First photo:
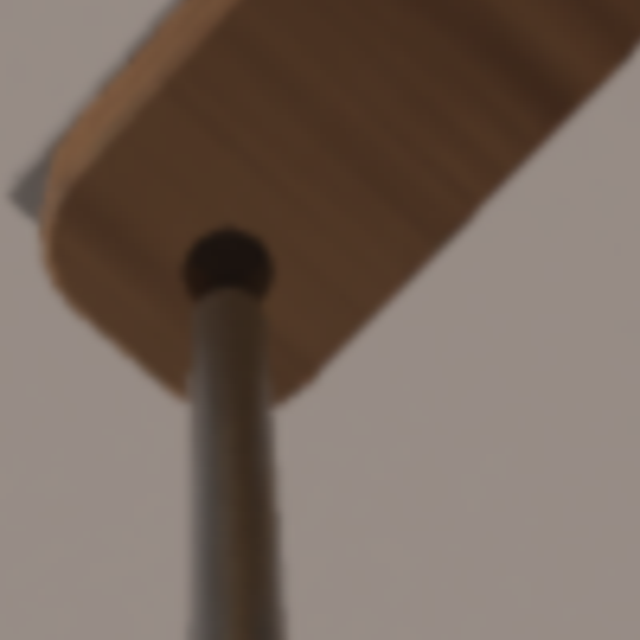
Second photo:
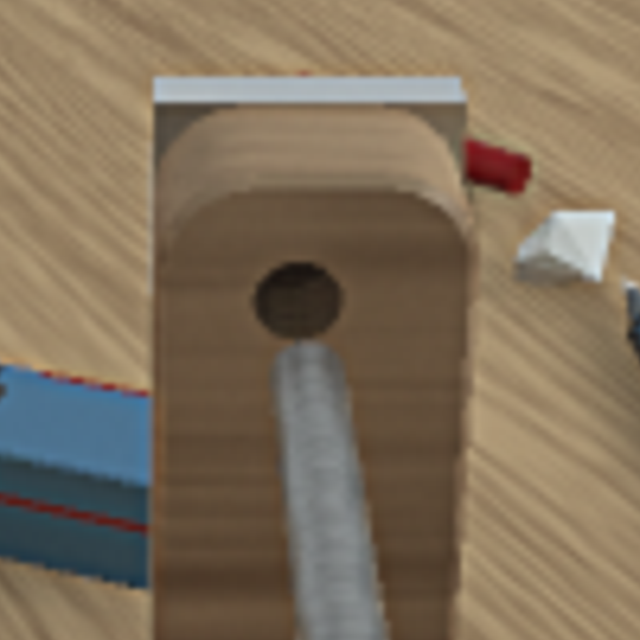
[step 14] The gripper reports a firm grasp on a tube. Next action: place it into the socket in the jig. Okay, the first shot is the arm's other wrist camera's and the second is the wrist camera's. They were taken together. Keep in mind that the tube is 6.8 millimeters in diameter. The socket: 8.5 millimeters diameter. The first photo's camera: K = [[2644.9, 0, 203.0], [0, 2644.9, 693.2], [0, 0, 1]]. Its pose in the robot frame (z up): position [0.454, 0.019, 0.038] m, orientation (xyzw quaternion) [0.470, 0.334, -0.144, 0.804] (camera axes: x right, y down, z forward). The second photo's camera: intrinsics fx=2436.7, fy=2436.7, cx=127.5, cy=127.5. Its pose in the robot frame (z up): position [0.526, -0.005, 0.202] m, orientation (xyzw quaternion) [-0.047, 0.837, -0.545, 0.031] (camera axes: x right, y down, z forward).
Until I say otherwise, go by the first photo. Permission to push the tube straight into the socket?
Yes. It's lined up and straight, so guide it straight in.
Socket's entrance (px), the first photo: [228, 272]
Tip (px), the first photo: [229, 325]
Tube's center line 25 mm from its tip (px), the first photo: [232, 427]
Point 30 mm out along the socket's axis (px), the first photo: [231, 384]
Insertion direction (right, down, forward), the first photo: [0.00, -0.45, 0.89]
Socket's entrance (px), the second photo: [298, 301]
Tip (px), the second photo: [307, 374]
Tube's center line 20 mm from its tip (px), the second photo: [323, 495]
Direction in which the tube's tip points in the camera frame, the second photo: [0.00, -0.40, 0.91]
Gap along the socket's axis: 14.3 mm
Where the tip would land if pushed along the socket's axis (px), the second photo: [296, 299]
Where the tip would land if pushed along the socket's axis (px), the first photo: [228, 274]
